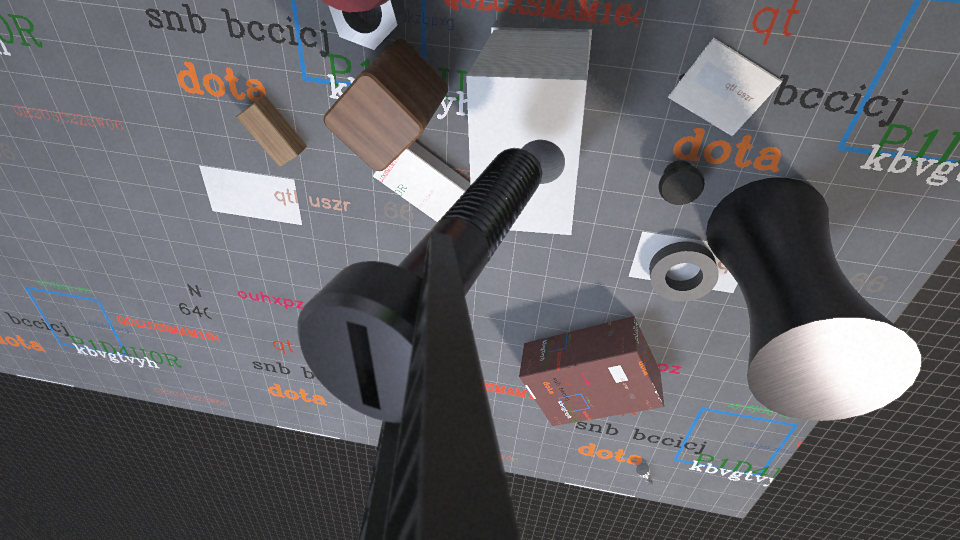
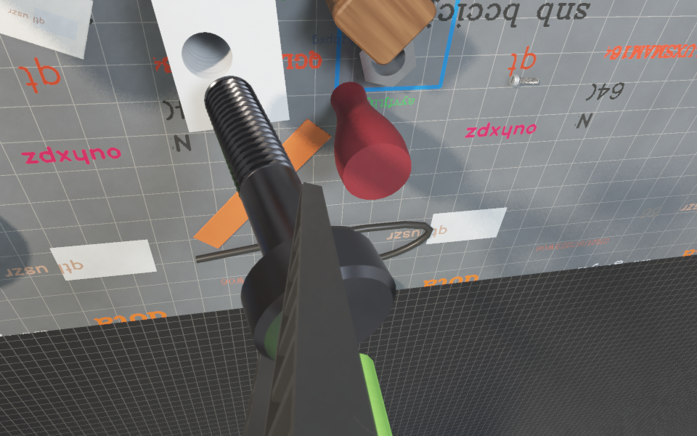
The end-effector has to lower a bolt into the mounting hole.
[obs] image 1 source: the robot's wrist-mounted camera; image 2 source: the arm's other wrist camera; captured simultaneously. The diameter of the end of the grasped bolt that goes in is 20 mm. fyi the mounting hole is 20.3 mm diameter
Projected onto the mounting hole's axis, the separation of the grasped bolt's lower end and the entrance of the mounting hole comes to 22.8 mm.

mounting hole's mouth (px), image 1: (540, 162)
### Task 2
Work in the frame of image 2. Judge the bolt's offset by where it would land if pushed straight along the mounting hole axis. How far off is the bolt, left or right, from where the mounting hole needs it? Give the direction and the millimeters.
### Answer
8.2 mm right
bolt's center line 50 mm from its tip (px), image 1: (467, 236)
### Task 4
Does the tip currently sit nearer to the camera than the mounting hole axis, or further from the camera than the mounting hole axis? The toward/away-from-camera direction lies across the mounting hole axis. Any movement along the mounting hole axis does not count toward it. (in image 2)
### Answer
further
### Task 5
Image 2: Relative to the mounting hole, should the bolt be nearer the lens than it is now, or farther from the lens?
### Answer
Nearer
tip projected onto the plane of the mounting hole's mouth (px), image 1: (524, 145)
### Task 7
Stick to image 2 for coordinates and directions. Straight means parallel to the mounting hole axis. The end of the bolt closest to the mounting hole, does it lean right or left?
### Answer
It leans left.
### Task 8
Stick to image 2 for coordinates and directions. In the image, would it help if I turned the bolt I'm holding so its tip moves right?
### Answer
Yes
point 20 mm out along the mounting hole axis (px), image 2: (206, 79)
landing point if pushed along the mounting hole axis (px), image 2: (227, 70)
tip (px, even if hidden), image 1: (517, 171)
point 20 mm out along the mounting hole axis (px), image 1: (536, 185)
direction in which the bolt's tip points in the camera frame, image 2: [-0.38, -0.67, 0.64]
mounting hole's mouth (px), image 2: (207, 56)
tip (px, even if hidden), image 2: (229, 97)
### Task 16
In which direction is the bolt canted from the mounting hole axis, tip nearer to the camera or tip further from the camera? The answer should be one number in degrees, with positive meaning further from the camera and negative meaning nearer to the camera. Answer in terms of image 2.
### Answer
-1
